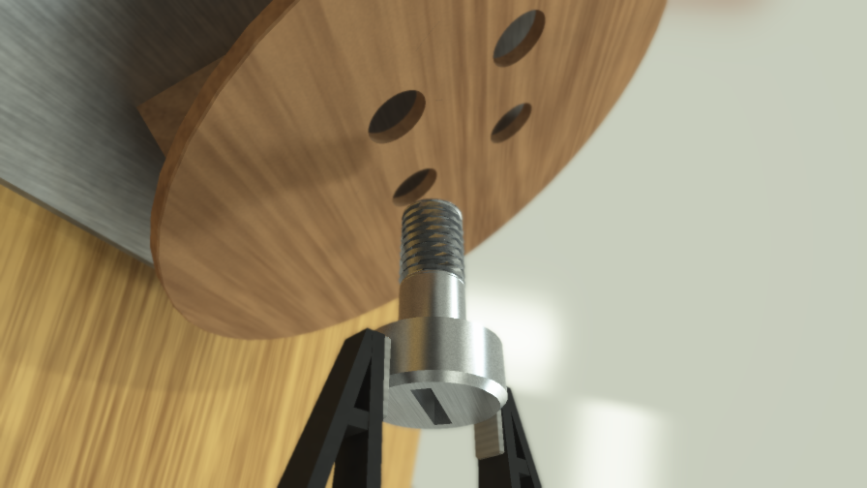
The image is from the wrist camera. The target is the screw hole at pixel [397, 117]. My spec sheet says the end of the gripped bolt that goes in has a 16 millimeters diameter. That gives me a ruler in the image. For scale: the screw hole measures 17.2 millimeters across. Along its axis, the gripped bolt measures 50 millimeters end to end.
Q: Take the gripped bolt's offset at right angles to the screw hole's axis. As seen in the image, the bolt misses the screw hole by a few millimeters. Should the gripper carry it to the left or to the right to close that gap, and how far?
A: To the right, 8.9 mm
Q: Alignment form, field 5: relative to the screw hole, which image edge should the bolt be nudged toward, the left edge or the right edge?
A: Right edge
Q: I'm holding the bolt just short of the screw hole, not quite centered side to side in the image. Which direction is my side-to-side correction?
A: Rightward.
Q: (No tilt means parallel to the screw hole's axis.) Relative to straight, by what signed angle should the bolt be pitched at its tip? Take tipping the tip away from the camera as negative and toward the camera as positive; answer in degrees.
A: +25°
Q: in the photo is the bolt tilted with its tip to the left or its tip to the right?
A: right
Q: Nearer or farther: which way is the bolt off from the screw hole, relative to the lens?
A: Farther
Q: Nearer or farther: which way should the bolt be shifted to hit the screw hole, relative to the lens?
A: Nearer
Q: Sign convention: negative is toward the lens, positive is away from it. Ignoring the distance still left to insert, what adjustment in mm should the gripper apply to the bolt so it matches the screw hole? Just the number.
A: -11.4
